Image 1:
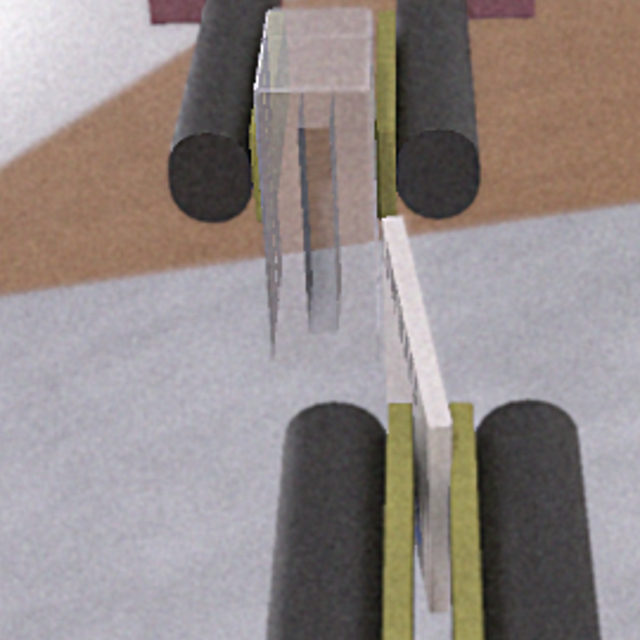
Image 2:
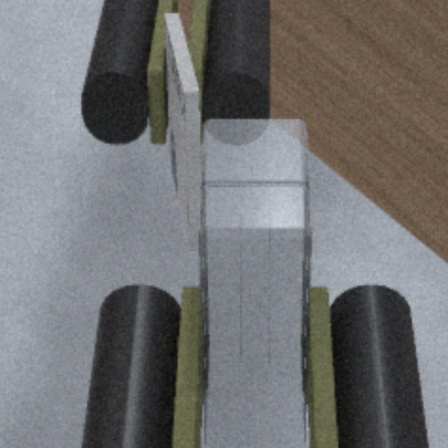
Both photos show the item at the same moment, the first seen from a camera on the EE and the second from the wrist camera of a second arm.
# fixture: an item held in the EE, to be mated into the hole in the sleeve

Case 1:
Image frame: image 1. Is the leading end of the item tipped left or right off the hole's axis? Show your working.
Leading end at (393, 312)
30 mm back along its center line: (437, 509)
If it were straight, that would be at (393, 477)
The difference has a component of 46.2 px right
At about 10.93 px/mm, that's 46.2 / 10.93 = 4.2 mm
Its rear end leans asin(4.2 / 30) = 8° that way, so its leading end points left
So: left
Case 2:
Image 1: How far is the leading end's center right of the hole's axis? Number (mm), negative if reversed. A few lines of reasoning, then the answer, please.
Leading end at (393, 312), hole at (318, 234)
Gap along the axis ≈ 15.7 mm
Pushed straight in, it lands at (394, 241)
Its miss has a component of 75.8 px right
Scale that way ≈ 9.04 px/mm
Offset = 75.8 / 9.04 = 8.4 mm
So: 8.4
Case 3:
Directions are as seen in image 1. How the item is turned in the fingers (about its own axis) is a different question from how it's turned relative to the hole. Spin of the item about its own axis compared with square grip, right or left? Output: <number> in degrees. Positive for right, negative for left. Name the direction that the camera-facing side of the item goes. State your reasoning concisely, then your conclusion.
Across its leading end, its midline runs from (383, 313) to (403, 311)
Square in the fingers, that would run from (383, 313) to (403, 311)
So it's rolled about 0°
So: 0
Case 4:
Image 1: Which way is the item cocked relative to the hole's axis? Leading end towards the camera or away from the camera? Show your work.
If it were straight, the item would be seen about 30° from end-on
It's seen about 38° from end-on
Its rear end leans 38 - 30 = 8° away from the camera, so its leading end points towards the camera
So: towards
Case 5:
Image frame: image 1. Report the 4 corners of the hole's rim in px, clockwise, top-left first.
(297, 127), (329, 127), (338, 333), (308, 333)
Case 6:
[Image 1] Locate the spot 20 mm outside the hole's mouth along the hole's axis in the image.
(311, 326)
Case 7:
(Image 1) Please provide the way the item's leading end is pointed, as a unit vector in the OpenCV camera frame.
[-0.14, -0.69, 0.72]
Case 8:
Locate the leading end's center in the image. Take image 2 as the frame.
(193, 175)
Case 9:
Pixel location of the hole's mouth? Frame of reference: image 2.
(255, 235)
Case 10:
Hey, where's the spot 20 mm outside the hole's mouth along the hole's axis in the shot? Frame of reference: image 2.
(255, 151)
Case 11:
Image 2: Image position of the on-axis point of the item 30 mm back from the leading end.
(175, 93)
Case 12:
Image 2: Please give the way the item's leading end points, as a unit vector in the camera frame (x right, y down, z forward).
[0.13, 0.53, -0.84]
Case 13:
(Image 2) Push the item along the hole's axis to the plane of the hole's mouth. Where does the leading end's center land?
(190, 241)
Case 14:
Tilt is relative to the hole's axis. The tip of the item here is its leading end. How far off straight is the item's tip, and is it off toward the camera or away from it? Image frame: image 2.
8°, toward the camera
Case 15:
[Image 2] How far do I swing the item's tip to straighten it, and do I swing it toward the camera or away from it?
8°, away from the camera
